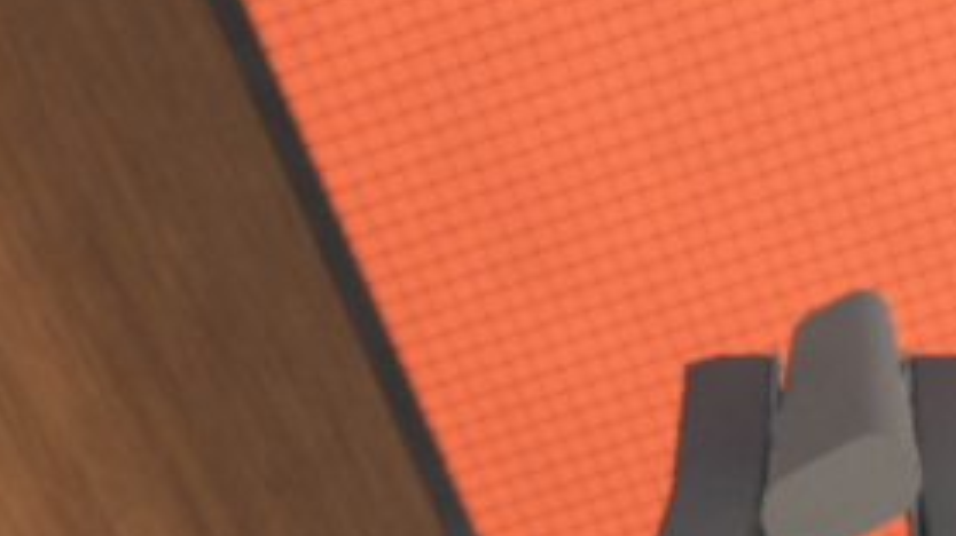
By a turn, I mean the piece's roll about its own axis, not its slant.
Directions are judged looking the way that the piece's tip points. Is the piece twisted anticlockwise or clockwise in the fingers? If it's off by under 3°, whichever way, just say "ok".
anticlockwise
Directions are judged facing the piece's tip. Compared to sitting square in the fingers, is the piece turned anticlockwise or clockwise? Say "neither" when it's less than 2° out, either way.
clockwise
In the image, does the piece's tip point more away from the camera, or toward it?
away
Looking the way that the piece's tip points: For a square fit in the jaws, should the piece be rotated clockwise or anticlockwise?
clockwise
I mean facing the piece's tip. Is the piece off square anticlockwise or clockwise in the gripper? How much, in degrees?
clockwise, 29°
